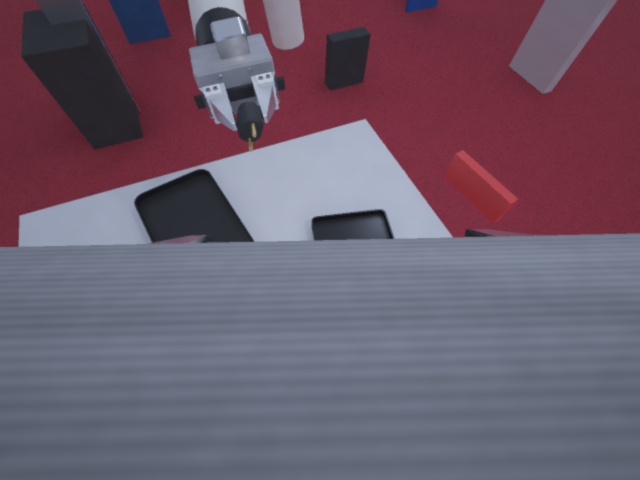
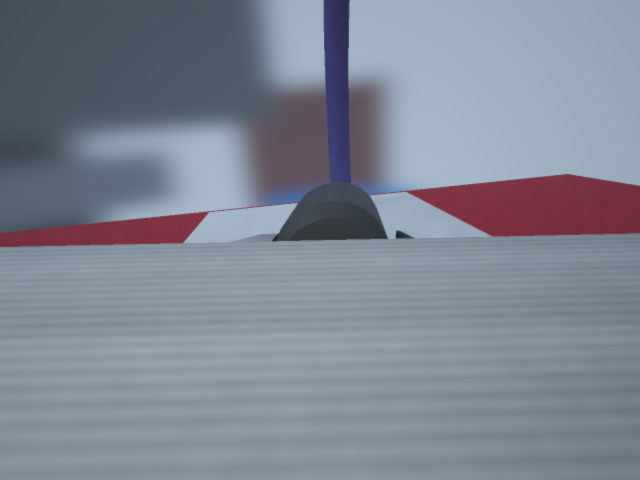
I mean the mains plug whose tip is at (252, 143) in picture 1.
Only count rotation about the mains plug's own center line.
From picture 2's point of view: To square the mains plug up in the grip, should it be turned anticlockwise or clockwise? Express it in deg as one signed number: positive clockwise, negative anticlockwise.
22
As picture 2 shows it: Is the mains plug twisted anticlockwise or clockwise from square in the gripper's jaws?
Anticlockwise
